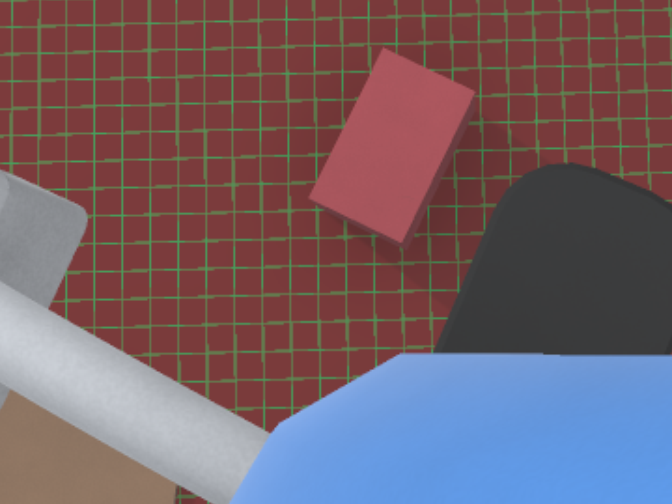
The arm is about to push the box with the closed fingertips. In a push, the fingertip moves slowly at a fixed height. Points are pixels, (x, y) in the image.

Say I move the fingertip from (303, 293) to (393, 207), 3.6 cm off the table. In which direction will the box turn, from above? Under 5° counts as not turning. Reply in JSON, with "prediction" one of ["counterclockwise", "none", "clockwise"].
{"prediction": "counterclockwise"}
